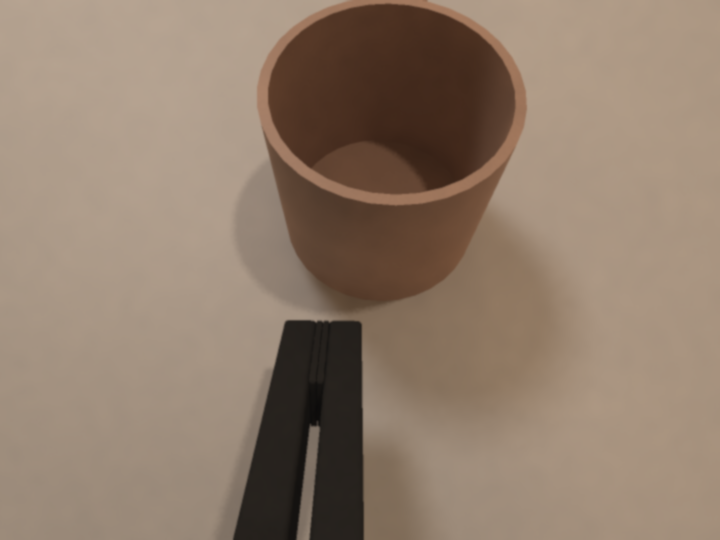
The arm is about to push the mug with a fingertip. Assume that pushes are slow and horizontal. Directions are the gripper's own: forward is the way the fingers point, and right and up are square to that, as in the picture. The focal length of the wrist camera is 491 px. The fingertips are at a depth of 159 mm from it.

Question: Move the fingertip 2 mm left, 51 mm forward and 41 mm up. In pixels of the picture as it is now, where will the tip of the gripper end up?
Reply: (325, 172)

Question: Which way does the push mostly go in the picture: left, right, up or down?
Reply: up

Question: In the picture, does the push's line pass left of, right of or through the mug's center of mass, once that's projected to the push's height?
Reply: Left of it

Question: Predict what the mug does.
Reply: It slides, and turns clockwise by about 15° (seen from above).

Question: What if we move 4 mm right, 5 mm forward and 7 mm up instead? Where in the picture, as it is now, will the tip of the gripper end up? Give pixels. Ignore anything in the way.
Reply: (335, 316)

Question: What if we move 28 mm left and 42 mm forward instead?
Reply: (261, 278)

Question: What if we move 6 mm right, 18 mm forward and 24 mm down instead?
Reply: (344, 364)

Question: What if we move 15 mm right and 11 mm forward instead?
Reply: (368, 322)
